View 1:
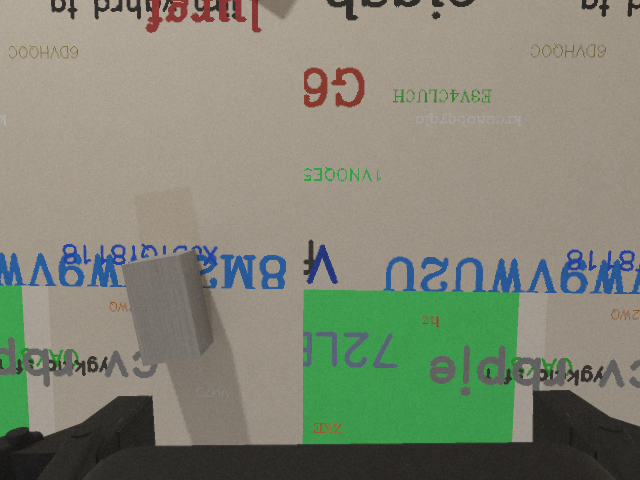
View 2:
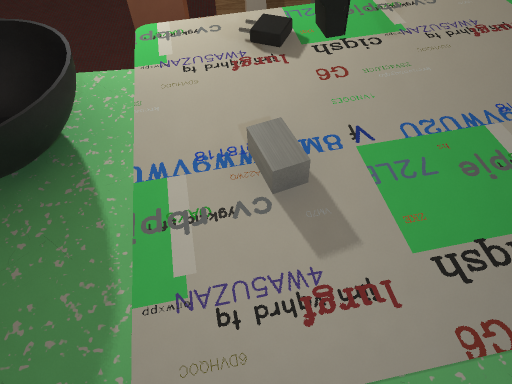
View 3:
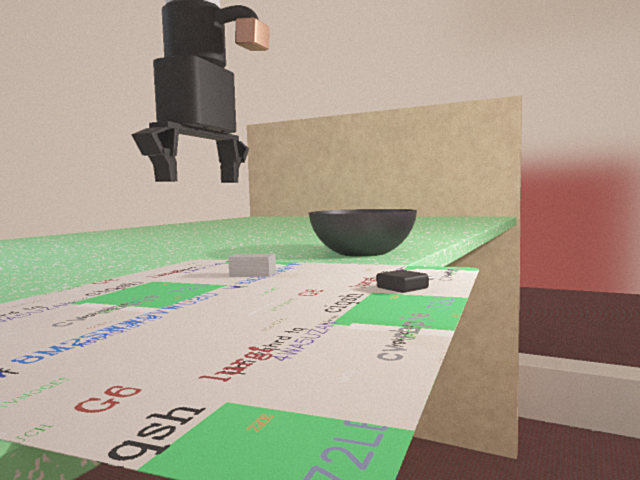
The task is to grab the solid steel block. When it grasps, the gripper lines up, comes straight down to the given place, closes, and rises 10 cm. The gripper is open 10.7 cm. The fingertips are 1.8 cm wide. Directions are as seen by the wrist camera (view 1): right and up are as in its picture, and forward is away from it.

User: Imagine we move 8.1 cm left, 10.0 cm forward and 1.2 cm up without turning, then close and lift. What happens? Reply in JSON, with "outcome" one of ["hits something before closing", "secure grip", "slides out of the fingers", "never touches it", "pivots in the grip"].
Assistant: {"outcome": "secure grip"}

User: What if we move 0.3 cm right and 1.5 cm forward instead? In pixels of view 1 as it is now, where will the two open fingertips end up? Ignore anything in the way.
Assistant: [181, 405] and [520, 401]

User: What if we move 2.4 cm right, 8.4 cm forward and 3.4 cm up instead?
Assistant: [269, 280] and [500, 275]

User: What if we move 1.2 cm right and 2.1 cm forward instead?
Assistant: [213, 399] and [540, 395]

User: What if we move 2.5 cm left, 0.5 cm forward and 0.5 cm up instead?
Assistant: [75, 401] and [436, 396]
